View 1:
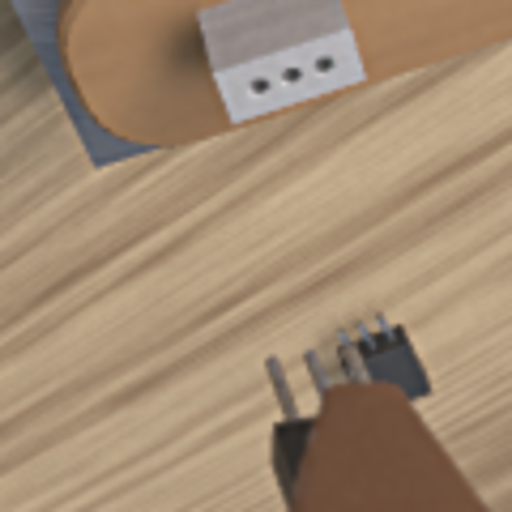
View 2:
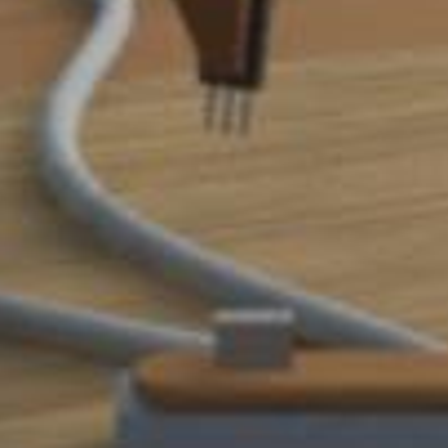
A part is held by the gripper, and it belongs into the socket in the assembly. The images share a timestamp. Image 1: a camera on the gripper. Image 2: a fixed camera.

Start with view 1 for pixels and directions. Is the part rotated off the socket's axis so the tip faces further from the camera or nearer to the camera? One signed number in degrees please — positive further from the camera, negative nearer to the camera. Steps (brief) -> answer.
If it were straight, the part would be seen about 54° from end-on
It's seen about 49° from end-on
Its tail end leans 54 - 49 = 5° nearer to the camera, so its tip points further from the camera
=> 5

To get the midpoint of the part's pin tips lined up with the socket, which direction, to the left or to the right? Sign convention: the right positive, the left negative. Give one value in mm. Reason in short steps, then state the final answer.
Tip at (310, 355), socket at (291, 76)
Gap along the axis ≈ 25.2 mm
Pushed straight in, it lands at (238, 91)
Its miss has a component of 55.0 px to the left
Scale that way ≈ 13.37 px/mm
Offset = 55.0 / 13.37 = 4.1 mm
=> 4.1

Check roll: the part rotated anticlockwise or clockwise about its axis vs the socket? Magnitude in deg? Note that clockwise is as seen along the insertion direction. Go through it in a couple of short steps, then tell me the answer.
Across its tip, its midline runs from (265, 362) to (355, 347)
Matched to the socket, that would run from (266, 372) to (354, 337)
So it's rolled about 18° clockwise
=> Clockwise, 18°

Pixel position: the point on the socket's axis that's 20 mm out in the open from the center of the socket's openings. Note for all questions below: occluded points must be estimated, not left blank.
(354, 276)

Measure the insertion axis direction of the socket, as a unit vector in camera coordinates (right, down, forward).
[-0.15, -0.69, 0.71]

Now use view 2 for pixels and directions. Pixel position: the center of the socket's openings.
(254, 315)

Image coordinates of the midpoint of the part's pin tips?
(225, 133)

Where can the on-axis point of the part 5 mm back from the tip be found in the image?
(229, 96)

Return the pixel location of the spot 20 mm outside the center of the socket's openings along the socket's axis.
(255, 171)

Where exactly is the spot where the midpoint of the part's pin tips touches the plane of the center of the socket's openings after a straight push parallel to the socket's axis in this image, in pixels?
(224, 314)
